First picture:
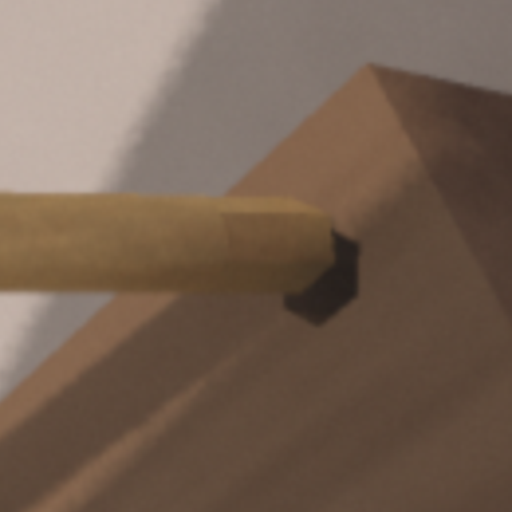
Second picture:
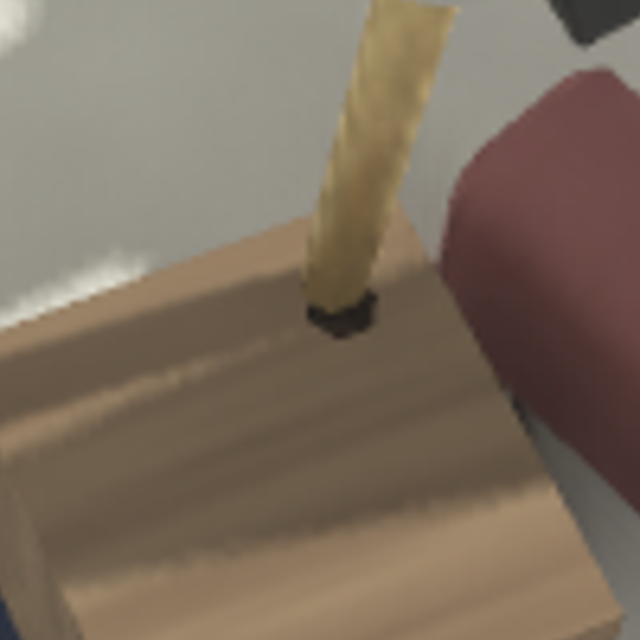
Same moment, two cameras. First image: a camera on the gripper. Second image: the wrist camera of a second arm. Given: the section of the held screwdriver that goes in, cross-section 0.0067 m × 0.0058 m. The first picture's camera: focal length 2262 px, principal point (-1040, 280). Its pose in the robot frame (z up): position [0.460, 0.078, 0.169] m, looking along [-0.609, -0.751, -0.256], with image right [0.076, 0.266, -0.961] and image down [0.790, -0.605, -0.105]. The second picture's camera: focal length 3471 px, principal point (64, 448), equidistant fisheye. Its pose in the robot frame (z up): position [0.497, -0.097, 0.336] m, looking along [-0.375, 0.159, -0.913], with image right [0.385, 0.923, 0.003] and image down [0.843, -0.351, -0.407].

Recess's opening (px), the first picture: (320, 275)
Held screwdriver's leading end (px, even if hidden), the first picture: (299, 244)
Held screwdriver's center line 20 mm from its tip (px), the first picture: (70, 243)
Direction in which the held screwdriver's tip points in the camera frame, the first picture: [0.95, 0.00, 0.31]
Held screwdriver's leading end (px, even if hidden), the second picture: (332, 282)
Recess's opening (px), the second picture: (342, 307)
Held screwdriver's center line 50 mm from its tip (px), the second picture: (393, 74)
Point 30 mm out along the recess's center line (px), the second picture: (357, 137)
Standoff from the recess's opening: 0.7 mm
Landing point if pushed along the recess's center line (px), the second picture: (332, 286)
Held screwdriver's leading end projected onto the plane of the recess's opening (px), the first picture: (307, 246)
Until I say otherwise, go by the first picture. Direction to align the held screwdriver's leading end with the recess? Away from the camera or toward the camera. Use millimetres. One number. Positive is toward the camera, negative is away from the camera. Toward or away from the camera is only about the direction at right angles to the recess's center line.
1.8
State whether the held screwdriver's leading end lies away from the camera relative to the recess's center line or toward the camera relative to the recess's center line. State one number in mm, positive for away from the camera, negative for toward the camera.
1.8
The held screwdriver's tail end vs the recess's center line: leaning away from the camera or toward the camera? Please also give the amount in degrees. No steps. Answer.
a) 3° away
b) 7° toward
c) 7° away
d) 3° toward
b
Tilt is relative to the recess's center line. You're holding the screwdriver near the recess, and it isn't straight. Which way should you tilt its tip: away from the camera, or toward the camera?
toward
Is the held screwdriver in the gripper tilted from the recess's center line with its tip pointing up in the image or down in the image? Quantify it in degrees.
Up, 8°
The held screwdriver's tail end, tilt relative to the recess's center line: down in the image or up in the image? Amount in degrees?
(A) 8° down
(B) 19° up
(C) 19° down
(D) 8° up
A
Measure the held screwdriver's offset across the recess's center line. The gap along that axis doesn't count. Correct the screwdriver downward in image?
Yes
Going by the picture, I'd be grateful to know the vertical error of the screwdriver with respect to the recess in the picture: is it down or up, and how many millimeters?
Up, 1.8 mm
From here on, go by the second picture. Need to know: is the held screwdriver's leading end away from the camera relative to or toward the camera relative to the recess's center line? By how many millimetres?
Away, 2.3 mm
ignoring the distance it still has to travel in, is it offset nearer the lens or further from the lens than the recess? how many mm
further from the lens, 2.3 mm
